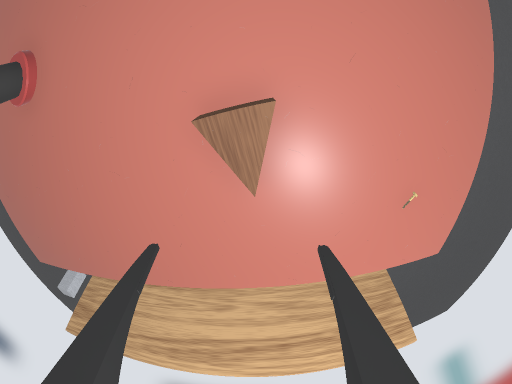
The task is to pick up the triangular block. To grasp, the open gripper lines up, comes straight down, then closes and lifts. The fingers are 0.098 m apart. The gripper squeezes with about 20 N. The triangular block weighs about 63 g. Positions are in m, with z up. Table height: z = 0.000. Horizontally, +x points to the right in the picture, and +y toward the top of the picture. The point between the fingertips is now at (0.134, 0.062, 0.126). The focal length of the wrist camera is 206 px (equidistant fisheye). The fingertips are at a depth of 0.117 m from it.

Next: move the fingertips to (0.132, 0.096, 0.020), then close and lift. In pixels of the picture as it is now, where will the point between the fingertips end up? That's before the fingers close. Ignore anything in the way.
(240, 139)

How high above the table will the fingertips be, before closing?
0.020 m

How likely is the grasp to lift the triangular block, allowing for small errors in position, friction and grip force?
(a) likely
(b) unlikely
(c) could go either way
a

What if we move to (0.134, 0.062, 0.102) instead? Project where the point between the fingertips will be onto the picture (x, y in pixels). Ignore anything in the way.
(238, 224)

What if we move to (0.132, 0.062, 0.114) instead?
(233, 236)

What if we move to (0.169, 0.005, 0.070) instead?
(279, 247)

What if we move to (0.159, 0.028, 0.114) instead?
(274, 269)
